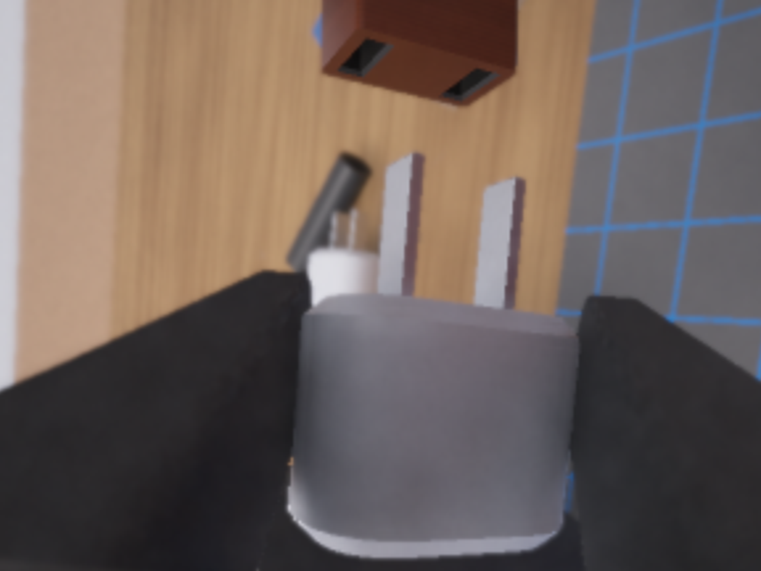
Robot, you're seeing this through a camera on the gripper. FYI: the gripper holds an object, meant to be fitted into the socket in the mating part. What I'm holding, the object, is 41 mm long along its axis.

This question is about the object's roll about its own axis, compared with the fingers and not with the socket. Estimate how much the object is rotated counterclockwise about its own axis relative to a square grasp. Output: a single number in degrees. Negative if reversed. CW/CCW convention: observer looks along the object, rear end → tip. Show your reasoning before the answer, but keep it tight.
Across its tip, its midline runs from (399, 157) to (510, 183)
Square in the fingers, that would run from (393, 166) to (521, 175)
So it's rolled about 29° clockwise
Final answer: -29
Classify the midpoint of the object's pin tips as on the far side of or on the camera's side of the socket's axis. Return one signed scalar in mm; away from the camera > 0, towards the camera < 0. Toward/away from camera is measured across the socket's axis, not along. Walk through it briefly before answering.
Tip at (457, 170), socket at (418, 72)
Gap along the axis ≈ 9.7 mm
Pushed straight in, it lands at (458, 80)
Its miss has a component of 7.6 px away from the camera
Scale that way ≈ 4.22 px/mm
Offset = 7.6 / 4.22 = 1.8 mm
Final answer: 1.8
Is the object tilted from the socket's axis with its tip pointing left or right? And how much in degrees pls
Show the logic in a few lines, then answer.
Tip at (457, 170)
30 mm back along its center line: (434, 439)
If it were straight, that would be at (453, 441)
The difference has a component of 18.8 px left
At about 8.82 px/mm, that's 18.8 / 8.82 = 2.1 mm
Its rear end leans asin(2.1 / 30) = 4° that way, so its tip points right
Final answer: 4 deg right
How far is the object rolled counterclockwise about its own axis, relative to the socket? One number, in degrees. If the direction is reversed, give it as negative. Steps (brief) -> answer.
Across its tip, its midline runs from (399, 157) to (510, 183)
Matched to the socket, that would run from (400, 156) to (509, 183)
So it's rolled about 1° counterclockwise
Final answer: 1
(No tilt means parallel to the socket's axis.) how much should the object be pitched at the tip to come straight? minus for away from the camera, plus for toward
-2°
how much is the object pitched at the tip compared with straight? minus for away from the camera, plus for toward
+2°
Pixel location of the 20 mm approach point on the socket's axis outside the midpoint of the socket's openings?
(416, 261)
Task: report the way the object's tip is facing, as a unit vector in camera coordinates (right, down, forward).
[0.08, -0.99, -0.08]
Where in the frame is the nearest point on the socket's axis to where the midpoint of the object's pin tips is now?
(417, 165)
